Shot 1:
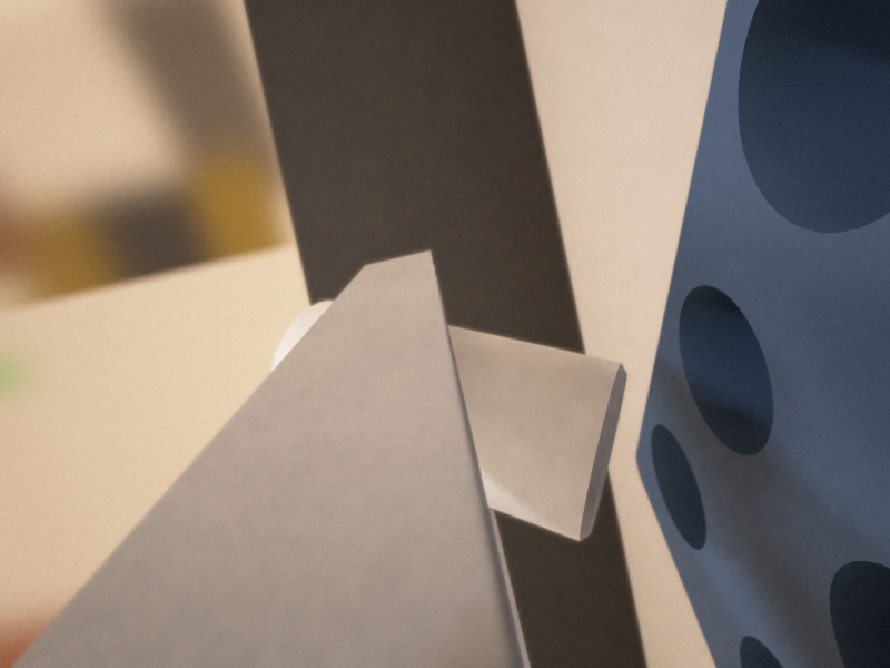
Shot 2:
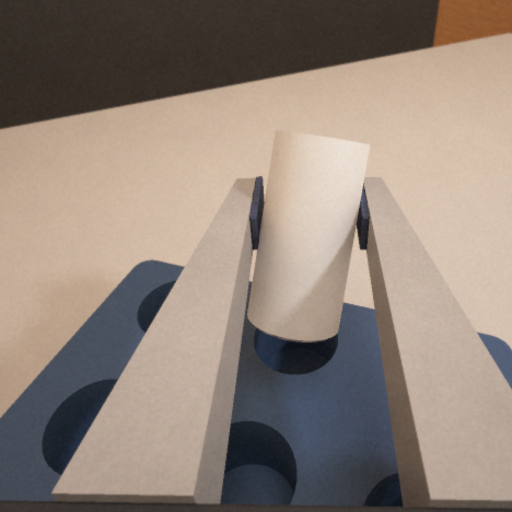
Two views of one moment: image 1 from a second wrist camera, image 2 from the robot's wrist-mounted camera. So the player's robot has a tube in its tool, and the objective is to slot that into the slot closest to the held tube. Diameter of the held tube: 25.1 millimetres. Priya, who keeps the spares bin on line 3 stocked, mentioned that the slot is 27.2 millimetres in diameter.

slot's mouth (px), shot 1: (718, 368)
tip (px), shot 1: (609, 451)
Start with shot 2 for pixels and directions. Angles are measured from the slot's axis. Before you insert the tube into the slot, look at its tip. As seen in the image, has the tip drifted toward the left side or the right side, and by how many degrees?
The left side, 11 degrees
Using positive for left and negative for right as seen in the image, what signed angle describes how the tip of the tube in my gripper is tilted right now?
11°
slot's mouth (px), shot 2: (295, 337)
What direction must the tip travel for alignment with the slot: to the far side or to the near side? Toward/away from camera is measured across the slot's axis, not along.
far side
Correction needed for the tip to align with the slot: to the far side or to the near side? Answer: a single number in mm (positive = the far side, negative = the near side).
12.8
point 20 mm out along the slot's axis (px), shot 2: (294, 292)
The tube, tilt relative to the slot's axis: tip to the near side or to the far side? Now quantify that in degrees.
28° to the near side
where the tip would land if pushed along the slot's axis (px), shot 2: (294, 372)
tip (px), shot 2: (292, 323)
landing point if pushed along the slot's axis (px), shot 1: (768, 423)
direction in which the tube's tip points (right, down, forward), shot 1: [0.89, 0.20, -0.40]
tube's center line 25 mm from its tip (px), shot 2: (306, 234)
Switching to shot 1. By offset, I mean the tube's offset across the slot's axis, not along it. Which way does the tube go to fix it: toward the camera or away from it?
Away from the camera, 9.2 mm.
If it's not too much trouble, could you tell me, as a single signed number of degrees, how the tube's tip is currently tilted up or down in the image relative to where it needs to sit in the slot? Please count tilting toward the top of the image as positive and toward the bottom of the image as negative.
-26°
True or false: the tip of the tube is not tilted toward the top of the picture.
True
